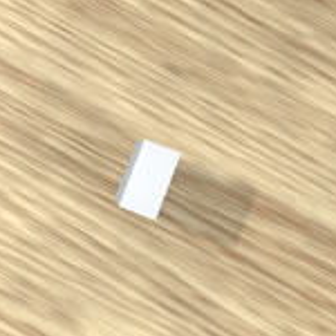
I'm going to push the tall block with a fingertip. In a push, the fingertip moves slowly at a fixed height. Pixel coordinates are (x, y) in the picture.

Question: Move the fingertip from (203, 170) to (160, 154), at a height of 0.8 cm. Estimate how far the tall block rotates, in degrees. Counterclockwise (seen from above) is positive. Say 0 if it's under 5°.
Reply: 24
